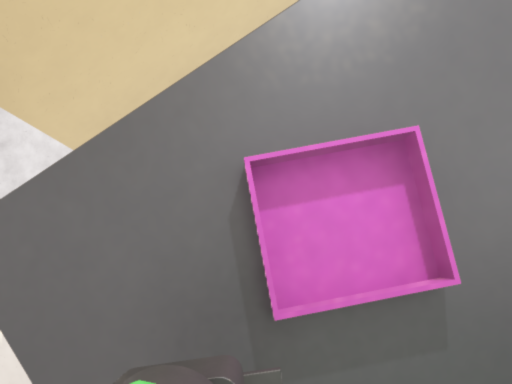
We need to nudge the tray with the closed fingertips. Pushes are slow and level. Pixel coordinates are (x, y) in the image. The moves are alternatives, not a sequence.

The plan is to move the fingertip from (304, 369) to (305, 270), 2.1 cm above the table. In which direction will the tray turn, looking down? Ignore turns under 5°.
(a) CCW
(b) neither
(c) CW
c

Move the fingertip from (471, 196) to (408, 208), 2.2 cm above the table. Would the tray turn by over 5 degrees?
No

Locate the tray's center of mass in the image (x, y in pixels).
(344, 221)

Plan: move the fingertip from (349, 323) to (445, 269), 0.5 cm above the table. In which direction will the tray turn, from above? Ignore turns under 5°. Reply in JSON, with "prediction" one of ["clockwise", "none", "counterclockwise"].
{"prediction": "counterclockwise"}

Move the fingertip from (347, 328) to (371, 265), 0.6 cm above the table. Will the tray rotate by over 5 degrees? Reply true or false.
true

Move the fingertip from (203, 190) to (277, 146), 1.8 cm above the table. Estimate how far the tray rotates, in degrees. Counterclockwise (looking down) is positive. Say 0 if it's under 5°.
-16
